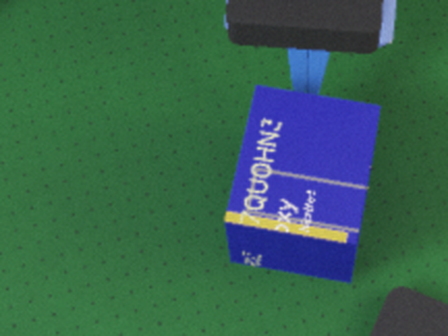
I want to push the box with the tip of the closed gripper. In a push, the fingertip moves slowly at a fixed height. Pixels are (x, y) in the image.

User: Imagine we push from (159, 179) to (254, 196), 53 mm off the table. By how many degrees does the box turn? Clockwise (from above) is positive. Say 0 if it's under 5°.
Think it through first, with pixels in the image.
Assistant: In the image, it goes mostly right.
The center of mass is at (304, 185). Projected to the push's height, it's at (304, 169).
The push's line passes below the center of mass.
Pushing right, below the center of mass, turns it counterclockwise.
Answer: -7
